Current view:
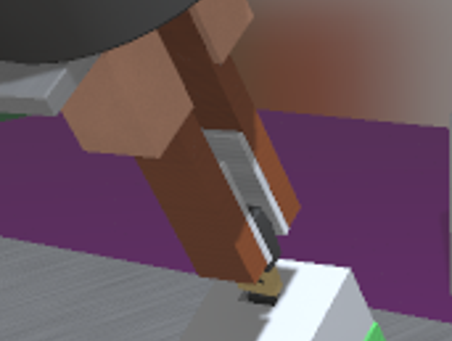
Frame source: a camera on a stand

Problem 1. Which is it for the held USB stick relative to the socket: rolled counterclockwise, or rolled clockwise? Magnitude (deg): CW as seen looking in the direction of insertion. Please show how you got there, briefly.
Across its tip, its midline runs from [242, 283] to [279, 291]
Matched to the socket, that would run from [242, 283] to [279, 291]
So it's rolled about 0°
=> 0 deg
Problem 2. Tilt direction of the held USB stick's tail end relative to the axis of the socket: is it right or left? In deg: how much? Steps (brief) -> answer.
Tip at [260, 287]
10 mm back along its center line: [252, 262]
If it were straight, that would be at [248, 263]
The difference has a component of 3.3 px right
At about 3.71 px/mm, that's 3.3 / 3.71 = 0.9 mm
Its tail end leans asin(0.9 / 10) = 5° that way, so its tip points left
=> Right, 5 deg
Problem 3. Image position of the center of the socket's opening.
[259, 297]
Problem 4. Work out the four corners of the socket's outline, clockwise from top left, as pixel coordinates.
[244, 287], [281, 293], [274, 306], [237, 300]
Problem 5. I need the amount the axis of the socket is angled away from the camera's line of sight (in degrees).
47 deg
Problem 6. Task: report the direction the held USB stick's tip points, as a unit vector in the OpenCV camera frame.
[0.26, 0.71, 0.66]
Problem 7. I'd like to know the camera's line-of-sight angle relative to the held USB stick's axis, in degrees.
45 deg
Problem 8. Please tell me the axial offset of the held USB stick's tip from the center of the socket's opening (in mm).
4.4 mm
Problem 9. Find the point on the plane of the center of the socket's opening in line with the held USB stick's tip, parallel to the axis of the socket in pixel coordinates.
[266, 298]
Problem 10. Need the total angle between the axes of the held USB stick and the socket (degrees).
6 deg
